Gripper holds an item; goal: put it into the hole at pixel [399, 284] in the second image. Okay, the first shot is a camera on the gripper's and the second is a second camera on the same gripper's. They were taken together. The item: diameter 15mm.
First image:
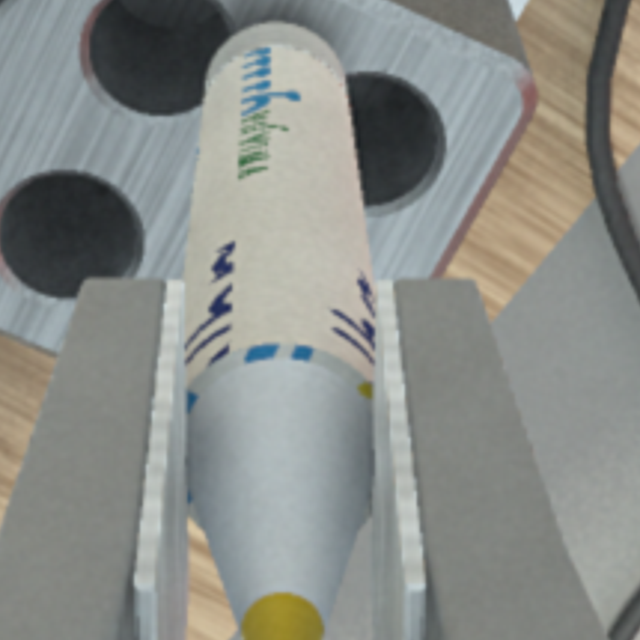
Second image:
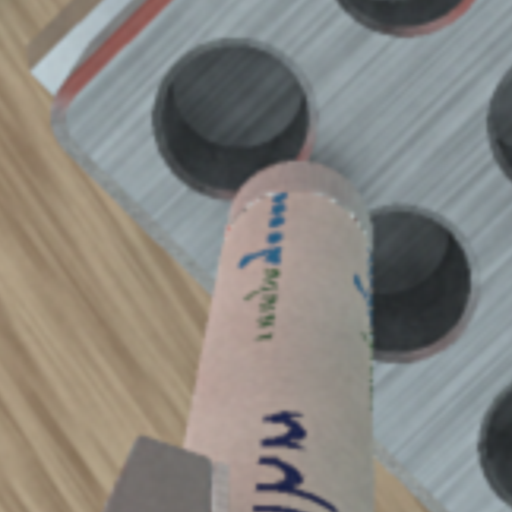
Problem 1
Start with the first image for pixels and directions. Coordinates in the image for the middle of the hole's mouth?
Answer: (160, 53)
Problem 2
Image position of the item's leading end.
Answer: (275, 88)
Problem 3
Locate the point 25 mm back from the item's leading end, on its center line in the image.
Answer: (276, 157)
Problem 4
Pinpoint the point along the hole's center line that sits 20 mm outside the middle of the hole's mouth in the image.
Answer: (149, 125)
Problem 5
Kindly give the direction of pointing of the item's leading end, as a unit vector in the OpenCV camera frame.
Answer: [-0.01, -0.23, 0.97]
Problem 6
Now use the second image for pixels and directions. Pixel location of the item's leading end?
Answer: (299, 227)
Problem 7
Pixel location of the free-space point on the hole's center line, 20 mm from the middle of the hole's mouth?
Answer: (412, 331)
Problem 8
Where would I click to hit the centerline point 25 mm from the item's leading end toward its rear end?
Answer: (291, 308)
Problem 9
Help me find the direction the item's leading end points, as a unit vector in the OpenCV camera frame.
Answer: [0.03, -0.29, 0.96]
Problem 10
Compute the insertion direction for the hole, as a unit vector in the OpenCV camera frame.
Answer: [-0.01, -0.19, 0.98]
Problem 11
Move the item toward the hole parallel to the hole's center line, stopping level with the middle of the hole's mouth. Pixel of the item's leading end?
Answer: (298, 221)
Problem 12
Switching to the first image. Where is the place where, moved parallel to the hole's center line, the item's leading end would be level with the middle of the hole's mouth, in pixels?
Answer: (275, 77)
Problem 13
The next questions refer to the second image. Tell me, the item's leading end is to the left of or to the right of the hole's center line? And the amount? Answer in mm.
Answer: 11 mm left
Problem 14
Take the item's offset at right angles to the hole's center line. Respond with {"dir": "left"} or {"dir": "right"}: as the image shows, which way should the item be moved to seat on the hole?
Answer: {"dir": "right"}
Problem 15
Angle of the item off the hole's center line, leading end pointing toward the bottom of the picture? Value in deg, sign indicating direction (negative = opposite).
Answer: -6
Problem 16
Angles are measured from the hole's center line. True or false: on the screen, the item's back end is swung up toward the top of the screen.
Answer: False
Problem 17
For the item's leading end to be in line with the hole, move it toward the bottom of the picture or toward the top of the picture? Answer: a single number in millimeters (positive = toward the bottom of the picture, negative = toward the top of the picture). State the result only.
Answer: 7
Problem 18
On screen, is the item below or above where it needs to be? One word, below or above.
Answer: above
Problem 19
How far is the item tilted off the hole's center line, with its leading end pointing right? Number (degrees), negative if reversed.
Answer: 3
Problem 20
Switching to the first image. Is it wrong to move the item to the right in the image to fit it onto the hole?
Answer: Yes
